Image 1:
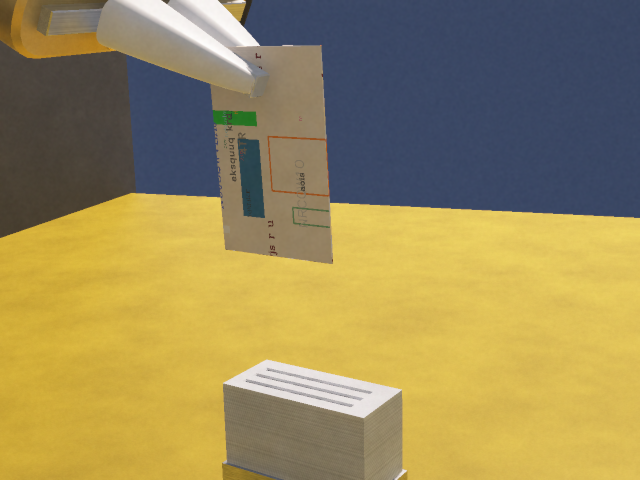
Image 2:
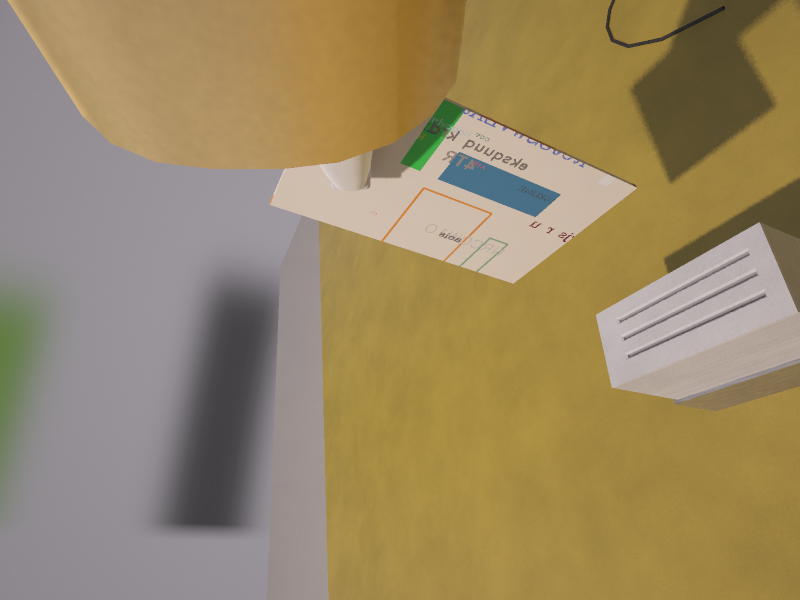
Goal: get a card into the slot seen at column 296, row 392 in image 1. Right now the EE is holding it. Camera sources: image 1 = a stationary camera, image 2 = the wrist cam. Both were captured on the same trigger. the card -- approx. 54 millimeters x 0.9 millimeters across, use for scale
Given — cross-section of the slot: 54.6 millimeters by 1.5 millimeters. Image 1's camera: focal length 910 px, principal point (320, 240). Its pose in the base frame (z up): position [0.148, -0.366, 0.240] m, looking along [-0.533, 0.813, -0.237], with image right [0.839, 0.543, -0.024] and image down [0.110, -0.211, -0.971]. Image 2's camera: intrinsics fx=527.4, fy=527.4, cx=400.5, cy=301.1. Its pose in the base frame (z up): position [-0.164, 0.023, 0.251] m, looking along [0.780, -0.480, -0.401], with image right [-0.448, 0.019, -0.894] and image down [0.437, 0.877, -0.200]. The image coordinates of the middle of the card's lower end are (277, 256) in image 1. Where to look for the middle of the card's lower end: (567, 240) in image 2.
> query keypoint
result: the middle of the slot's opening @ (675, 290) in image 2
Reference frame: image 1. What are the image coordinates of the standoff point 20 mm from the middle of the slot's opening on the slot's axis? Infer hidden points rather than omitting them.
(294, 348)
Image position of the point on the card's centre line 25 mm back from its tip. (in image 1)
(273, 198)
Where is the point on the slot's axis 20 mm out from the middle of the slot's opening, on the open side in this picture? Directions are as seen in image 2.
(636, 278)
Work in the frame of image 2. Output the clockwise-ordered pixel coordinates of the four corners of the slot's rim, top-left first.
(619, 318), (744, 251), (745, 255), (620, 321)
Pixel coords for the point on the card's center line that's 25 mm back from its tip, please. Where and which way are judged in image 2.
(501, 215)
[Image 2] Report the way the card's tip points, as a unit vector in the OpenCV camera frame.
[0.89, 0.25, 0.38]
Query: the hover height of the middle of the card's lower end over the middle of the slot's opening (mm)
58.7
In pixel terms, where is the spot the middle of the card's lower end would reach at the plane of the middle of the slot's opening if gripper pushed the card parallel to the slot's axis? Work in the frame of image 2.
(695, 282)
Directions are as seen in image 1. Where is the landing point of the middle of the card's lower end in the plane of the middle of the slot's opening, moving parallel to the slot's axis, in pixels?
(282, 388)
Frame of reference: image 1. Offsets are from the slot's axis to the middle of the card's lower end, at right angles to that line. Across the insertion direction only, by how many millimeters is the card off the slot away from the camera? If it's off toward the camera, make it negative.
+5.2 mm
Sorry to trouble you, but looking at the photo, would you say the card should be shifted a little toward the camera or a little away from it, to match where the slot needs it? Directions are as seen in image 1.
toward
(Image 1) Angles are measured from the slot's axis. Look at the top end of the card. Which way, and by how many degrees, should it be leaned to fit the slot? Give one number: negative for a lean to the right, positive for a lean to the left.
-2°
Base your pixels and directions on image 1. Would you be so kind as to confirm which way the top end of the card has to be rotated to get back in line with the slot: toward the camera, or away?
Away
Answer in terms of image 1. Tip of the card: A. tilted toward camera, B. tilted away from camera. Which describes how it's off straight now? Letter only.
B
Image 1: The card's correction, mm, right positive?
6.1 mm
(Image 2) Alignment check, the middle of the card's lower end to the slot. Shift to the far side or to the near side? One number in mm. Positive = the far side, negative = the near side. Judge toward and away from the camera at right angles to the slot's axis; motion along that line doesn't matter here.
6.3
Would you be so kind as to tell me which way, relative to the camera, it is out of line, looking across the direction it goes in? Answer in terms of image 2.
Toward the camera
